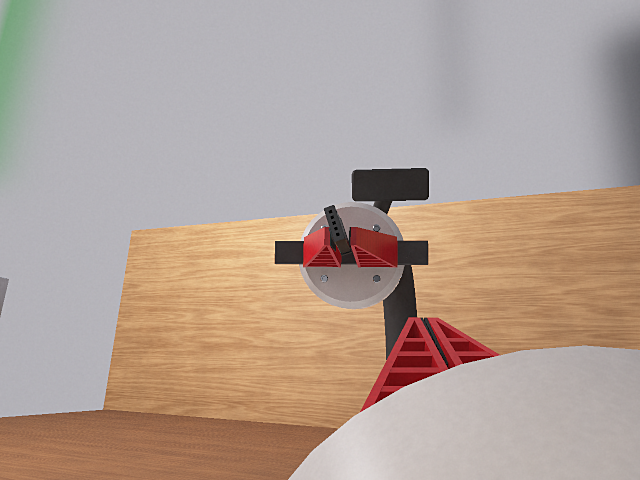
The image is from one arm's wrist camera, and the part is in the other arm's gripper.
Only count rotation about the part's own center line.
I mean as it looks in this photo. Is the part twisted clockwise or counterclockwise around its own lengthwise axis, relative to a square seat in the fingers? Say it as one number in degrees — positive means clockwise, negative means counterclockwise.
-19
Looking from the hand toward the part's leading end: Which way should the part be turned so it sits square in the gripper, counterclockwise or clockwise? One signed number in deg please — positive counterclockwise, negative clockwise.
19
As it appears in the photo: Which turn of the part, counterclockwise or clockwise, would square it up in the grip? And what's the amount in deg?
clockwise, 19 deg
